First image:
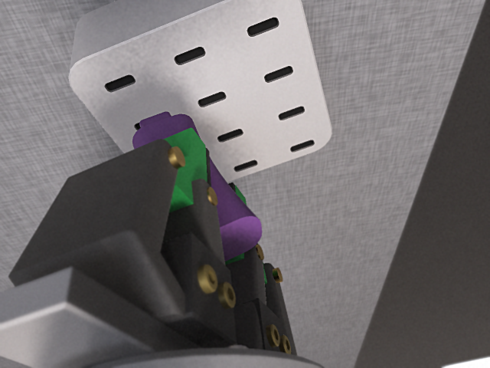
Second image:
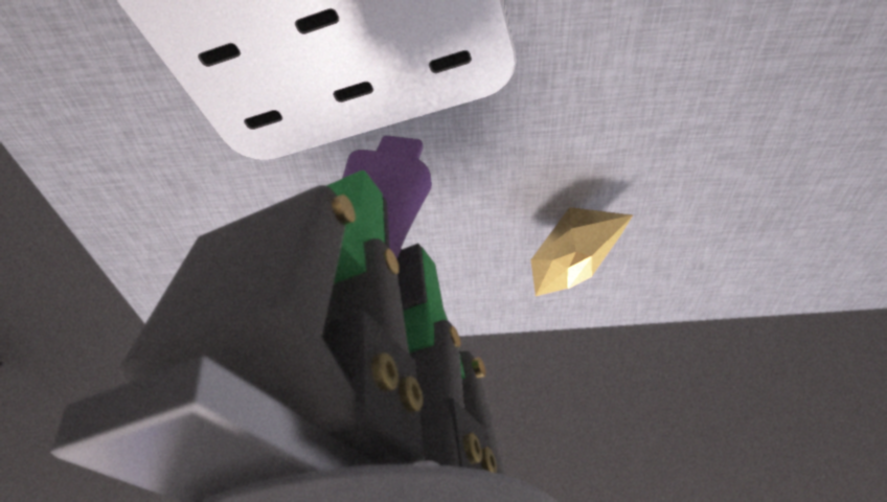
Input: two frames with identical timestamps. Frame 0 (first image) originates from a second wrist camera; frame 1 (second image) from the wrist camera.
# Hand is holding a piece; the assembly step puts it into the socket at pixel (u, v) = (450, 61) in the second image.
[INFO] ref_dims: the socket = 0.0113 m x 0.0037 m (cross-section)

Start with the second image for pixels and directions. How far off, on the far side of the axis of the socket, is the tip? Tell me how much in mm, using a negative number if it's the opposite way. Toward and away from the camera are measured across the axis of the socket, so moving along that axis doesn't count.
4.6
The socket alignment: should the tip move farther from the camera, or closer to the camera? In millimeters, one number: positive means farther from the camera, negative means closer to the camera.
-4.6
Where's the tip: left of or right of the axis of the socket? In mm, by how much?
left, 13.2 mm
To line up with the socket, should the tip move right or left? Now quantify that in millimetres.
right, 13.2 mm
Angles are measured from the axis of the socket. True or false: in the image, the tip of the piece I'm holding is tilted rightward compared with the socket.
True
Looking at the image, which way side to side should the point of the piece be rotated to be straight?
Left
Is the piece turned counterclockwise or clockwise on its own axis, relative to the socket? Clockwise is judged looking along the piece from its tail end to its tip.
clockwise
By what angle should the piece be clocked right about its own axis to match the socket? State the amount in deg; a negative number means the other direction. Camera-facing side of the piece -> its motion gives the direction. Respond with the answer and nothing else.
-14
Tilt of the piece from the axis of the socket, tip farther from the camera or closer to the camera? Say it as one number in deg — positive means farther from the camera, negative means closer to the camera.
-5
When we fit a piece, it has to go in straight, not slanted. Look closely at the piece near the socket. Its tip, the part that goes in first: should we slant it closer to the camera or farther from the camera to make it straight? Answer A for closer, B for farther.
B
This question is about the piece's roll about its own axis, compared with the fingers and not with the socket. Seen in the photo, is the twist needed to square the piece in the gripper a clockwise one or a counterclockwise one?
It's a counterclockwise twist.
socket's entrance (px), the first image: (120, 83)
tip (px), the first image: (154, 119)
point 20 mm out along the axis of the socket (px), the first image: (119, 117)
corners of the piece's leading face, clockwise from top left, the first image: (138, 120), (167, 110), (169, 117), (141, 128)
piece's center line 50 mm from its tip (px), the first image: (210, 217)
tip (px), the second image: (403, 141)
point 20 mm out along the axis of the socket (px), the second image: (453, 104)
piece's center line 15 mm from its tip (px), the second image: (385, 184)
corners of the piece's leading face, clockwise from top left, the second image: (382, 134), (422, 139), (423, 148), (384, 144)
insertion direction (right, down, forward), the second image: [-0.03, -0.75, 0.66]
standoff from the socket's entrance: 28.9 mm
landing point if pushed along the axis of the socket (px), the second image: (404, 77)
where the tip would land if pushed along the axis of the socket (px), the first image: (152, 69)
